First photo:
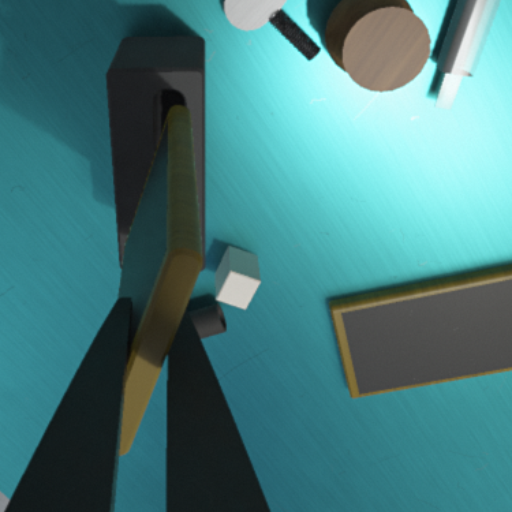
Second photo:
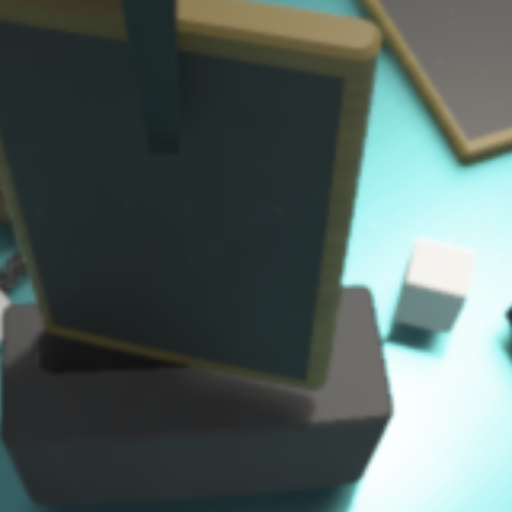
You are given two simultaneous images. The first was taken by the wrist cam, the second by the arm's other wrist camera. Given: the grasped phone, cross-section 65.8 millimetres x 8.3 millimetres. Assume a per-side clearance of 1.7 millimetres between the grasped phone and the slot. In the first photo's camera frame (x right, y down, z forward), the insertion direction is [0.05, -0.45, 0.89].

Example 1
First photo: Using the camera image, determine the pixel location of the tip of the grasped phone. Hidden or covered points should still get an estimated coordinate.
[156, 182]

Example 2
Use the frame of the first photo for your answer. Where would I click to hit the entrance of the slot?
[171, 173]

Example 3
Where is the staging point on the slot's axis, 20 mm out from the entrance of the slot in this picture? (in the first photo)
[168, 197]

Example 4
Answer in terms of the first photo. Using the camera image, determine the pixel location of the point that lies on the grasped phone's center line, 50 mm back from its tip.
[152, 248]

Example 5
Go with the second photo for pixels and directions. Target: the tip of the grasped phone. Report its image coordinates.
[182, 349]

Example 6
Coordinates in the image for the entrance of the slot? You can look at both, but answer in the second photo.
[181, 343]

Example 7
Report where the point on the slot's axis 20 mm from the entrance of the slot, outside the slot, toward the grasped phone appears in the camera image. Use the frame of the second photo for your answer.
[180, 303]

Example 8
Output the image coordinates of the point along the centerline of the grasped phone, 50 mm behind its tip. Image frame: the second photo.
[171, 220]

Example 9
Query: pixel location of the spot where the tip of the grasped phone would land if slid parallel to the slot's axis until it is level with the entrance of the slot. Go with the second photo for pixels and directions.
[183, 364]

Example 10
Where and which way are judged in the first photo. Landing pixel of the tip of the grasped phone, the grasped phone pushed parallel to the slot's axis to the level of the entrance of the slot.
[157, 173]

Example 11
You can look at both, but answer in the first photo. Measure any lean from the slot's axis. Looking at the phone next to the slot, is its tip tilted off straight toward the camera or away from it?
Its tip is tilted off away from the camera.

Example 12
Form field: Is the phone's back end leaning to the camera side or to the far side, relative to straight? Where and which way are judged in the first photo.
The back end leans 2° to the camera side.

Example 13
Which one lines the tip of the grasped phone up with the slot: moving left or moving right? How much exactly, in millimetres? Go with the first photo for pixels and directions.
right, 5.3 mm

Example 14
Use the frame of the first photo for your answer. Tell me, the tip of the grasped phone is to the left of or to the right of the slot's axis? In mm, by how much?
left, 5.3 mm

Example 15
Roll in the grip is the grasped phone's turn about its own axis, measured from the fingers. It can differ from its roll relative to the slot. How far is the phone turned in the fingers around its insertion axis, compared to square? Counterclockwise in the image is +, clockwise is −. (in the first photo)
-17°

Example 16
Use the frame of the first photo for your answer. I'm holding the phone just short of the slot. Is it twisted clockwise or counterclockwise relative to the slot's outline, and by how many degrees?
Clockwise, 19 degrees.

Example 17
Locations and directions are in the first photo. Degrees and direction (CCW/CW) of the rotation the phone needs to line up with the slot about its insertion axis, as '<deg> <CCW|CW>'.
19 CCW

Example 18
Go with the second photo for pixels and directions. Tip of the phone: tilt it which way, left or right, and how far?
2° to the left

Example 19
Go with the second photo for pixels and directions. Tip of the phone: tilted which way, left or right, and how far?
2° to the right
